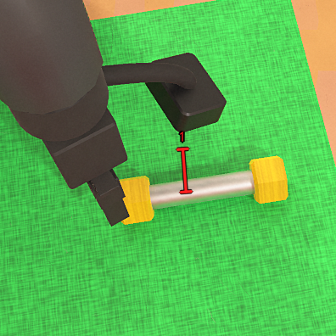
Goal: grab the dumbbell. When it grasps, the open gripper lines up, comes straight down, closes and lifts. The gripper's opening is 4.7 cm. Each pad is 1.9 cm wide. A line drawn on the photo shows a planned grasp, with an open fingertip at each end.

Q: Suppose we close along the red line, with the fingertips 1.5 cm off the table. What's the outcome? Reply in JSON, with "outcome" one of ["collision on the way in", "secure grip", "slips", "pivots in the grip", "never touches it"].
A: {"outcome": "collision on the way in"}
